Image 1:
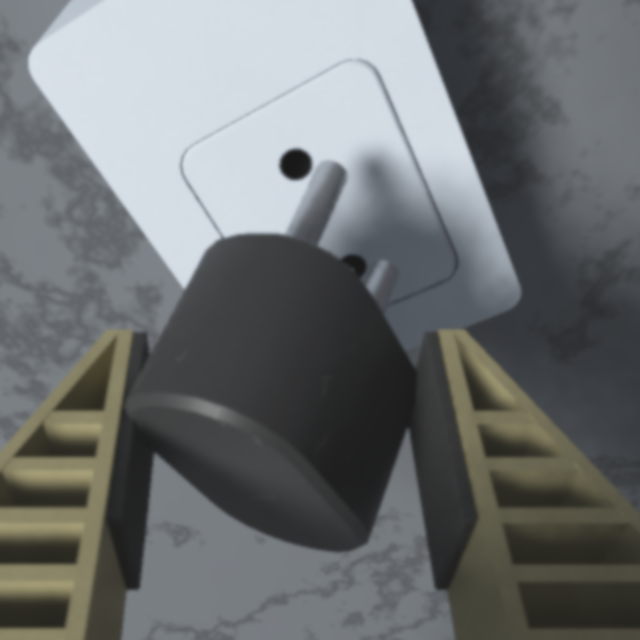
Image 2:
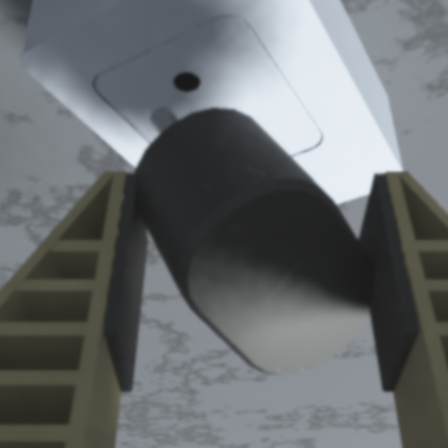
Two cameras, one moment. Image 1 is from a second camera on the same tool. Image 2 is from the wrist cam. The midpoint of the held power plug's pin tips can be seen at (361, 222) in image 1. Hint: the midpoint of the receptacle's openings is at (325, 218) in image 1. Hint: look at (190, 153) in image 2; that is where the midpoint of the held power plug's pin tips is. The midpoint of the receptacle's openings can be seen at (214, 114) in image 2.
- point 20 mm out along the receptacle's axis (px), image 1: (331, 292)
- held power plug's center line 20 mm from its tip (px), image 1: (312, 336)
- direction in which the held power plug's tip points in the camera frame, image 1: [0.37, -0.84, 0.39]
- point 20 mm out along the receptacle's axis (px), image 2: (216, 203)
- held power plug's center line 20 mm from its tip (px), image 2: (230, 208)
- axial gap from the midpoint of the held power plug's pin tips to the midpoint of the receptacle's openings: 7 mm
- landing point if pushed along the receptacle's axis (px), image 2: (190, 125)
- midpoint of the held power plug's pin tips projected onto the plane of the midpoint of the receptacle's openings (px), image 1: (358, 200)
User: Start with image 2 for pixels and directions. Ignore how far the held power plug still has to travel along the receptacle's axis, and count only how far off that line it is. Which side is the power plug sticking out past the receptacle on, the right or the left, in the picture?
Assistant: left
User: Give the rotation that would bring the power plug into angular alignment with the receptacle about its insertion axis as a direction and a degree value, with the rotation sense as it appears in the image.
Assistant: anticlockwise 2 deg
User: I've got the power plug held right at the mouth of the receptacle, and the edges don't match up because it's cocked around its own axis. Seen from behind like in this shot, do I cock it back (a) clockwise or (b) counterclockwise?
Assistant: b
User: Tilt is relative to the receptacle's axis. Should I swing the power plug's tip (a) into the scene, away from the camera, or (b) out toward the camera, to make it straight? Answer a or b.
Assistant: b
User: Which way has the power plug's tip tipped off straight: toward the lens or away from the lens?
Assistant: Away from the lens, by 23°.
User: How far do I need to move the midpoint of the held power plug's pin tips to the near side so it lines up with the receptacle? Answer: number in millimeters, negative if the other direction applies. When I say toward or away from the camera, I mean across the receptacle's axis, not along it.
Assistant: 3
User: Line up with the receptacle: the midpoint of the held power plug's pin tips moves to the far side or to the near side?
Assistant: near side
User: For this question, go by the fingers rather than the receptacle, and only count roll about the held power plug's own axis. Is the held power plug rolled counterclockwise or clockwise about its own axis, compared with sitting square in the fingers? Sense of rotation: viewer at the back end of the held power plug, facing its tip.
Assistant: counterclockwise
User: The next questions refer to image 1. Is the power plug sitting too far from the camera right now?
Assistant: No
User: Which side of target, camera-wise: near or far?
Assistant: Near.
